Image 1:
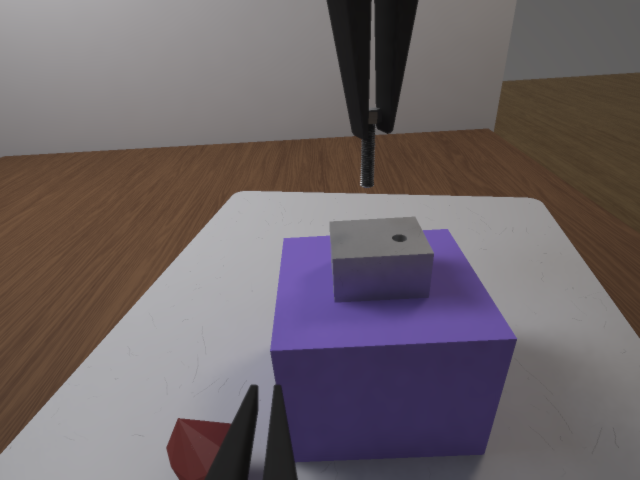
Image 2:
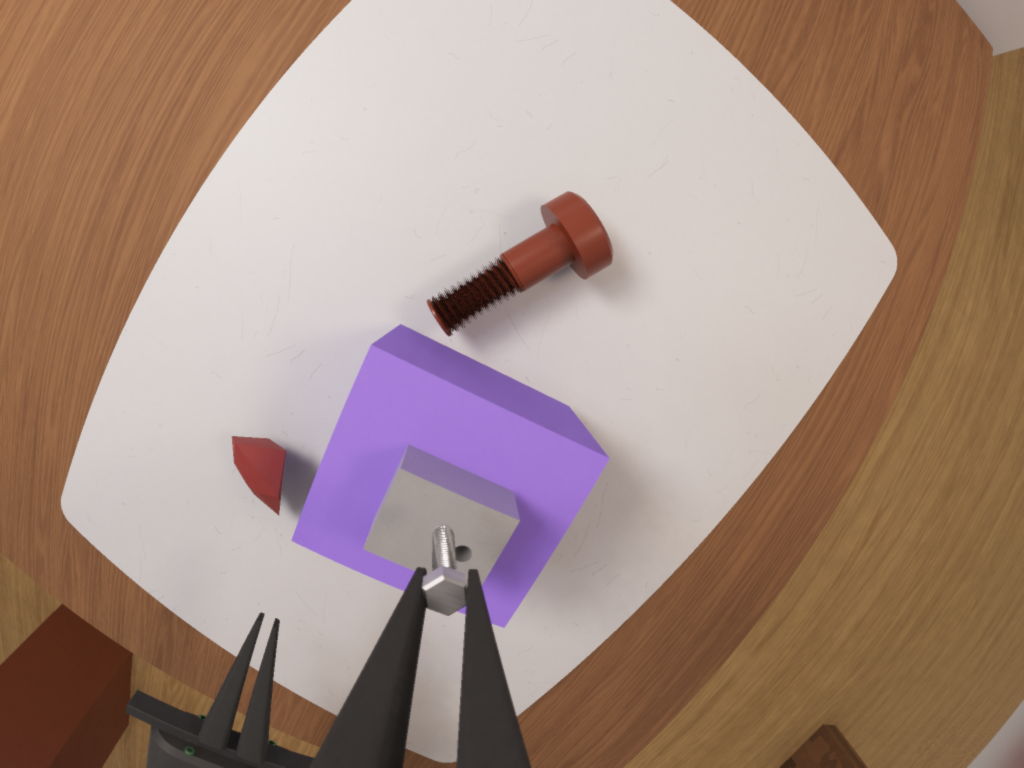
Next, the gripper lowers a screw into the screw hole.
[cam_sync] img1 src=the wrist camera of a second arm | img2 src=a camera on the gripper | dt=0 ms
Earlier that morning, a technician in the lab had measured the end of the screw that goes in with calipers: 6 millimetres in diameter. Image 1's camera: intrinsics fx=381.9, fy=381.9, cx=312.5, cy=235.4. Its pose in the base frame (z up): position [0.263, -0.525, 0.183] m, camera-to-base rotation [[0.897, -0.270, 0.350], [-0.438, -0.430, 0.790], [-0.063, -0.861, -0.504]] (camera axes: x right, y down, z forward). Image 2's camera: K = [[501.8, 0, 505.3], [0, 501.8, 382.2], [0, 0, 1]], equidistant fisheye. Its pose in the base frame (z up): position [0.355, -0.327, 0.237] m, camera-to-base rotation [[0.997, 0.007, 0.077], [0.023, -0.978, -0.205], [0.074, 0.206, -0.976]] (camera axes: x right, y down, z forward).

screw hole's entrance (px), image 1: x=399, y=238
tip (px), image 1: x=367, y=185
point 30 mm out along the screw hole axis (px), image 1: x=403, y=172
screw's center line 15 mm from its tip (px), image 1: x=368, y=151
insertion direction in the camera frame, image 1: [0.06, 0.86, 0.50]
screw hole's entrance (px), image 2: x=462, y=553
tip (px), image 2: x=443, y=534
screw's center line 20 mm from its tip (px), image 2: x=444, y=570
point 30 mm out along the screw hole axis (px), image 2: x=462, y=610
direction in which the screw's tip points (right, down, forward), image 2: [-0.13, -0.15, 0.98]
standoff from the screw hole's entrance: 19.0 mm
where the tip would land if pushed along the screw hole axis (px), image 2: x=445, y=504
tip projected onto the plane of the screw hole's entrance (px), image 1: x=366, y=224
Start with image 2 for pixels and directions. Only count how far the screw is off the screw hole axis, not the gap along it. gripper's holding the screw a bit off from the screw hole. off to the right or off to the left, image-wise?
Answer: to the left
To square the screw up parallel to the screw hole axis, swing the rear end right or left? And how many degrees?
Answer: 3° left
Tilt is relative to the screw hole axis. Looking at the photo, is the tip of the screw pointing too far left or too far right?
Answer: It's pointing too far left.
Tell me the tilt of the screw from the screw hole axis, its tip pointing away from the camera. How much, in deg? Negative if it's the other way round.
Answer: 4
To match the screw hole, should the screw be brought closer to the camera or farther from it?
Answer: Farther
